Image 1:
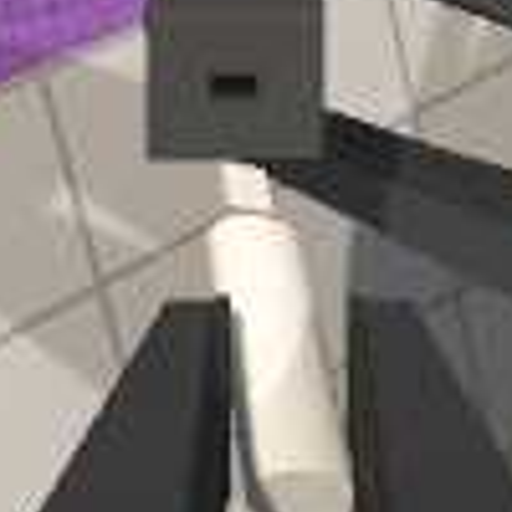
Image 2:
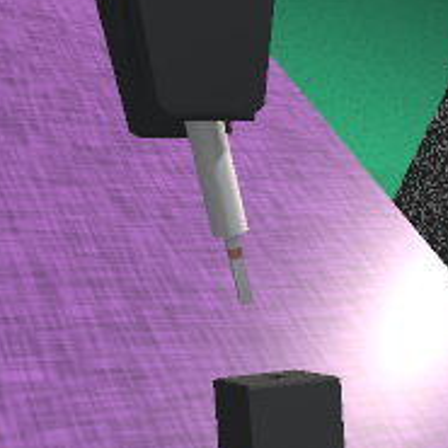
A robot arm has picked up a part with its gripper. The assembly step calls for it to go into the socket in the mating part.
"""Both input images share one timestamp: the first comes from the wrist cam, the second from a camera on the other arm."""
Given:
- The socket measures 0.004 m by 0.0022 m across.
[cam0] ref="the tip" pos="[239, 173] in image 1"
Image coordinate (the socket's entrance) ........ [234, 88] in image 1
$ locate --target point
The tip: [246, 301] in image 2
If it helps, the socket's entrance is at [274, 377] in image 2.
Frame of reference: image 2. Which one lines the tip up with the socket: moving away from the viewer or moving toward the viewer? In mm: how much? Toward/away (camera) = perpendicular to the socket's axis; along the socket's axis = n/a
1.9 mm away

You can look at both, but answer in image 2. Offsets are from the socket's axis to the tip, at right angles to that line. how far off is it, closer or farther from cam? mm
closer, 1.9 mm

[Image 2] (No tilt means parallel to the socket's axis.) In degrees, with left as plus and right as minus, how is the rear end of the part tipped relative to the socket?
+8.6°
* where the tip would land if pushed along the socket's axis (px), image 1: [243, 128]
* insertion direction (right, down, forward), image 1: [0.02, -0.26, 0.96]
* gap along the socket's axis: 10.8 mm
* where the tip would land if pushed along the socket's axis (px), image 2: [252, 380]
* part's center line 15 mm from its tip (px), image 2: [220, 191]
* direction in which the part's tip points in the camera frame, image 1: [-0.11, -0.46, 0.88]

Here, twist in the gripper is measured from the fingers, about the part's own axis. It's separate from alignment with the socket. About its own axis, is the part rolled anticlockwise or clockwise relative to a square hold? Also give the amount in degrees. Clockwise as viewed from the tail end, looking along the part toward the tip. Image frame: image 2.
Can't tell exactly from this view: somewhere between 23.0° clockwise and 6.0° anticlockwise. I'd look again from closer, or from another side.
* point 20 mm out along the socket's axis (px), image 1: [226, 173]
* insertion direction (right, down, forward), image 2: [0.07, 0.99, 0.11]

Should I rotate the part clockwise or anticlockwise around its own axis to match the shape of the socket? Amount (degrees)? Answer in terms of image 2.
Can't tell exactly from this view: somewhere between 4.0° clockwise and 25.0° anticlockwise. I'd look again from closer, or from another side.
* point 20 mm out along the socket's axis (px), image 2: [263, 232]

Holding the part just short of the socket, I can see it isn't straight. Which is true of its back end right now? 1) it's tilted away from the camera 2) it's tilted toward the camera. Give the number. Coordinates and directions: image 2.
2

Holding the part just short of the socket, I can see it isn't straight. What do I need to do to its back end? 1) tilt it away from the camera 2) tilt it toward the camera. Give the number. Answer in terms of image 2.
1
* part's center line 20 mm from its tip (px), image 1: [270, 329]
